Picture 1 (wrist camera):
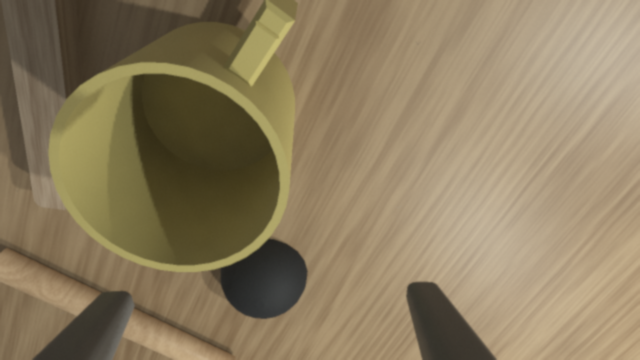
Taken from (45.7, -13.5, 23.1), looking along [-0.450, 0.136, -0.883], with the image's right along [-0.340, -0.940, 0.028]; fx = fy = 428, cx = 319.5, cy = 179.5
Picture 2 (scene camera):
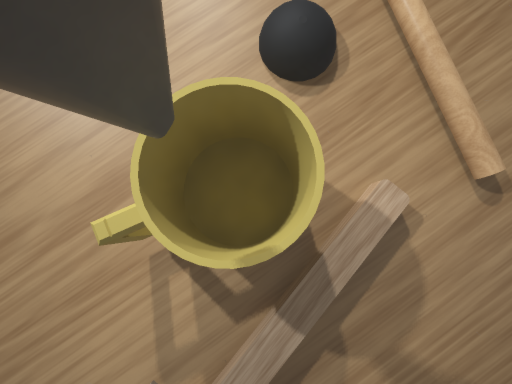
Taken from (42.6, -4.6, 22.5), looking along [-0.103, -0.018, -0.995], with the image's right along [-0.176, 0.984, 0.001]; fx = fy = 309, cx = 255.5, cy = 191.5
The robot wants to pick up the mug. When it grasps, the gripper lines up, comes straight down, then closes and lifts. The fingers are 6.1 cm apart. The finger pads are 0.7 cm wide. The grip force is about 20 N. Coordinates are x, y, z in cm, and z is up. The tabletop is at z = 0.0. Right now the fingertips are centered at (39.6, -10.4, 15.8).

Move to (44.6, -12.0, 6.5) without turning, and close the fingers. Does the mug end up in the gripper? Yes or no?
No
